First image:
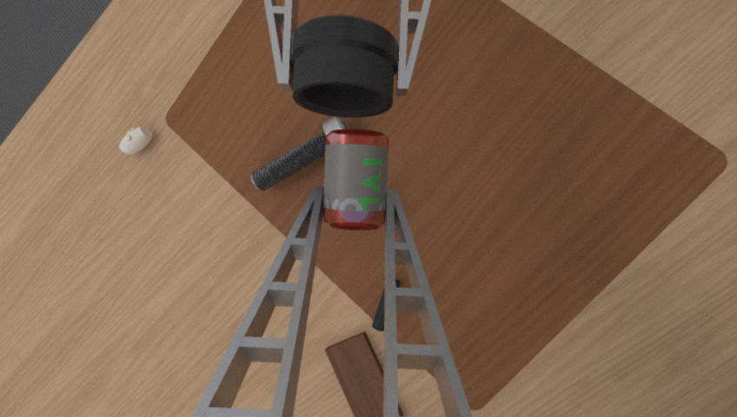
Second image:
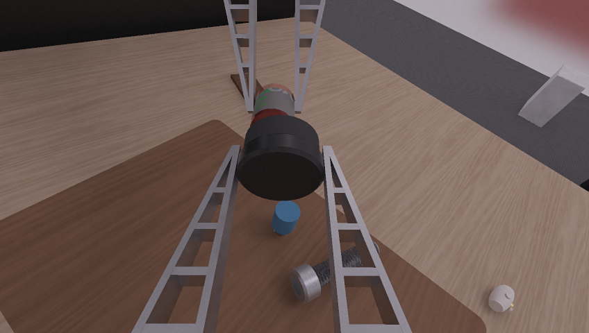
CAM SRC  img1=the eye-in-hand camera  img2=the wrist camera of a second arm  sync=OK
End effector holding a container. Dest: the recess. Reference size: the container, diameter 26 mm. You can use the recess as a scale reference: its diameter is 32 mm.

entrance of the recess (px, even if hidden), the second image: [282, 143]
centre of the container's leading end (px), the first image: [357, 132]
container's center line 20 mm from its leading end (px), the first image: [355, 181]
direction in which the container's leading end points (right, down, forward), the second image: [-0.01, 0.68, -0.73]
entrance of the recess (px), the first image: [343, 102]
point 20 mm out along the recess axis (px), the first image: [340, 151]
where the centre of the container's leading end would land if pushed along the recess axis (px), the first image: [359, 105]
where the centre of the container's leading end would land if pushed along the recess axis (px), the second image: [270, 147]
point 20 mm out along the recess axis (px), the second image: [283, 119]

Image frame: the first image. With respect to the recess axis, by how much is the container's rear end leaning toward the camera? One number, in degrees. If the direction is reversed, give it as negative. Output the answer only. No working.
-8

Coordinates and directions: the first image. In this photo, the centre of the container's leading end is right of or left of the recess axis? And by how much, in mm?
6.6 mm right

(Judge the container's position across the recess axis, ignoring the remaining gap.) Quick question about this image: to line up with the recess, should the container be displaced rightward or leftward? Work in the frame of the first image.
It should be displaced leftward.

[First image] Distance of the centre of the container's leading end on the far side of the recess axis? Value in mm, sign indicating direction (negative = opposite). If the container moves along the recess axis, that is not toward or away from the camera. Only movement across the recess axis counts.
3.0

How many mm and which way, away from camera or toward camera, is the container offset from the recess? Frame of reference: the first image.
3.0 mm away from the camera.
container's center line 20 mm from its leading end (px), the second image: [273, 114]
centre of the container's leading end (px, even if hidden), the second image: [271, 133]
